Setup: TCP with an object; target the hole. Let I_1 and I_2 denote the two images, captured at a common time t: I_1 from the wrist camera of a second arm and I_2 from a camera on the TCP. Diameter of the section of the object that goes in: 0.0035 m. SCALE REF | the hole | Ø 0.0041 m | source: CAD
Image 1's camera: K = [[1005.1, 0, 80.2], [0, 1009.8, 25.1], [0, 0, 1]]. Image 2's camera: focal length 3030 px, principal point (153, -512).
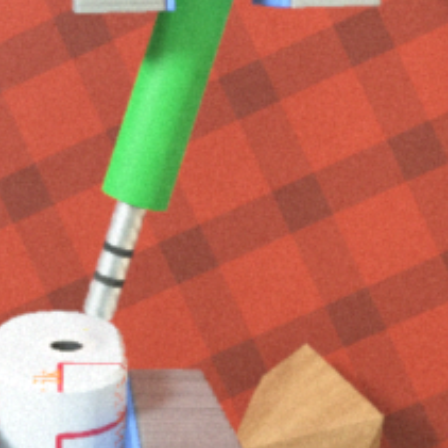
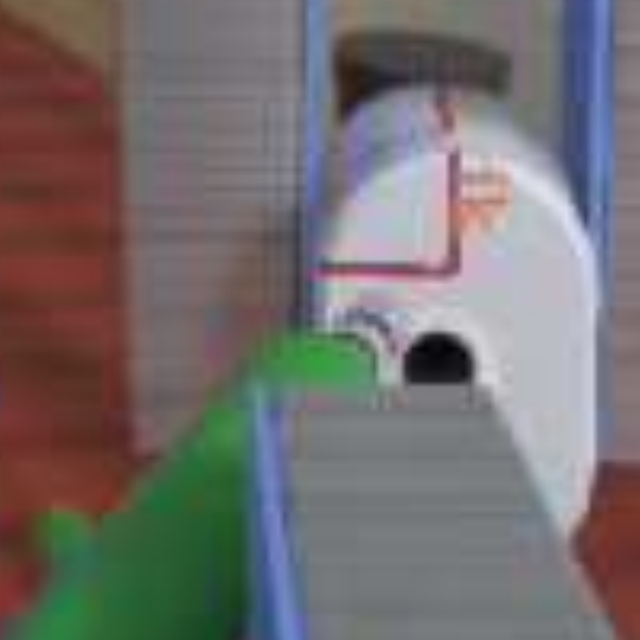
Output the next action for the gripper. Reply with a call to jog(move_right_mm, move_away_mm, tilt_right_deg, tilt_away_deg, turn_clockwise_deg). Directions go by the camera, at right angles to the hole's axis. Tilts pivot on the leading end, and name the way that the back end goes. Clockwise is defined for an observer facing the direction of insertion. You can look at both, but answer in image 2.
jog(2.7, 4.6, 16, 3, 0)
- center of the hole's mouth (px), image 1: (66, 346)
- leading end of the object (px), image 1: (96, 317)
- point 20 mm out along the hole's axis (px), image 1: (69, 175)
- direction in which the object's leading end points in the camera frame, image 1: [-0.30, 0.95, 0.03]
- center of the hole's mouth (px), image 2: (438, 367)
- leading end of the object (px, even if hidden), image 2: (382, 320)
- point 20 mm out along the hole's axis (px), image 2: (462, 507)
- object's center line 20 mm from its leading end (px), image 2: (278, 450)
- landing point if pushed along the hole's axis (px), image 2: (378, 292)
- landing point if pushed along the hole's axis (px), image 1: (96, 359)
